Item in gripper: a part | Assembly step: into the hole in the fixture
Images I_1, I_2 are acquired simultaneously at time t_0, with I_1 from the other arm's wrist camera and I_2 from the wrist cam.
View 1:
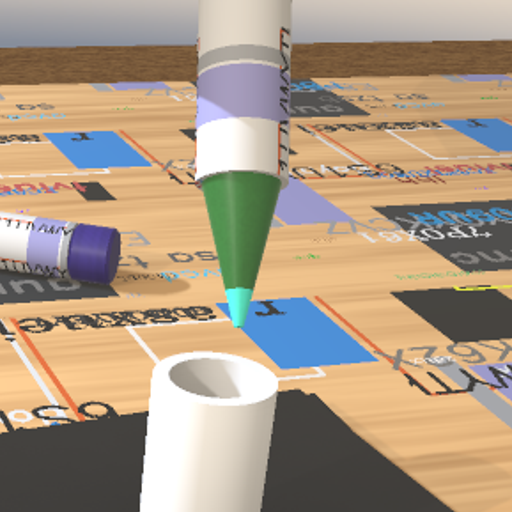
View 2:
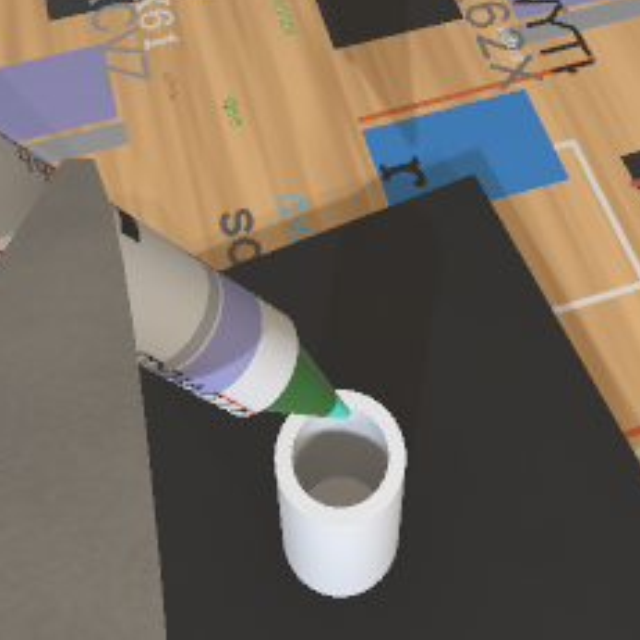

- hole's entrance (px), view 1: x=215, y=377
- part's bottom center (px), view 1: x=238, y=327
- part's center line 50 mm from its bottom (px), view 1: x=244, y=53
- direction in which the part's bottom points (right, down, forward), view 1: [-0.03, 1.00, -0.05]
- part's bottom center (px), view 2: x=346, y=414
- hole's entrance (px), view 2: x=340, y=455
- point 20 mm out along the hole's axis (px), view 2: x=339, y=408
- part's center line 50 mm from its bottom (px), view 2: x=156, y=303
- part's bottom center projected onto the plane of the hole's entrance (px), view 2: x=346, y=438
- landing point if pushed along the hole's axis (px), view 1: x=231, y=380

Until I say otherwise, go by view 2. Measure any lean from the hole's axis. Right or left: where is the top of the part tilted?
left

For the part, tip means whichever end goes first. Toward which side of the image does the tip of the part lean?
Right

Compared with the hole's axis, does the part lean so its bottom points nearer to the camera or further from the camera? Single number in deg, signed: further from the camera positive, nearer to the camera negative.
0.8

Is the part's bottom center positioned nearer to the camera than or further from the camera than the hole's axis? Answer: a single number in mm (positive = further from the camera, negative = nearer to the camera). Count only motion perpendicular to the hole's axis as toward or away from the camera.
2.9

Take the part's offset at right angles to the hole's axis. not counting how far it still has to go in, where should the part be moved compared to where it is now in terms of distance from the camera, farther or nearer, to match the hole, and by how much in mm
nearer, 2.9 mm

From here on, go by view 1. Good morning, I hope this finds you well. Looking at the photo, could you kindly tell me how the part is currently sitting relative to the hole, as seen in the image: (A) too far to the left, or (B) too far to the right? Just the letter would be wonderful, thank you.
B
